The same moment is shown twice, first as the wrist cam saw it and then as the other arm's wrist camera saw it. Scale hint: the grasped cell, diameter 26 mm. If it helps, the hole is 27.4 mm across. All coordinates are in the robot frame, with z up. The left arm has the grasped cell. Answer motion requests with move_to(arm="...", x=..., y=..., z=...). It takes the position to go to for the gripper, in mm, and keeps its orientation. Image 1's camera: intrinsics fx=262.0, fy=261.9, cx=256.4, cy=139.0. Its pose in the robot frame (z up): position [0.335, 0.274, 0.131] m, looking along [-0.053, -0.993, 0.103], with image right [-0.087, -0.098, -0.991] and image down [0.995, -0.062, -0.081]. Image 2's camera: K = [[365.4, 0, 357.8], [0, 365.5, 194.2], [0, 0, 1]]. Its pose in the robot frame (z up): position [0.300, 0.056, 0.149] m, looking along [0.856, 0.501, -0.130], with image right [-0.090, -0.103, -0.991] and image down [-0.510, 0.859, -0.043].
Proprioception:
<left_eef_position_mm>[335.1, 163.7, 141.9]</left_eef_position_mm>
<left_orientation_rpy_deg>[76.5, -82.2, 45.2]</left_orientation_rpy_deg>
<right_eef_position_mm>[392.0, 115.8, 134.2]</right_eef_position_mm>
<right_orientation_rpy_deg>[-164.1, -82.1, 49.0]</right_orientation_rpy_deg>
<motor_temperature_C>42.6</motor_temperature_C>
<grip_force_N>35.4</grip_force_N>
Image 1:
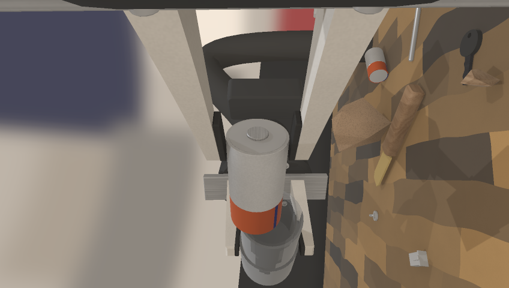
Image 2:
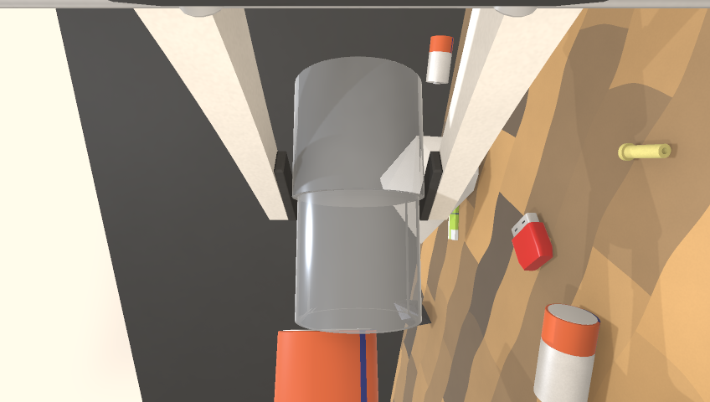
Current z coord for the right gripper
134.2
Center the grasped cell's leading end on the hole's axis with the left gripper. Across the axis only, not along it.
move_to(arm="left", x=334.8, y=163.2, z=133.7)
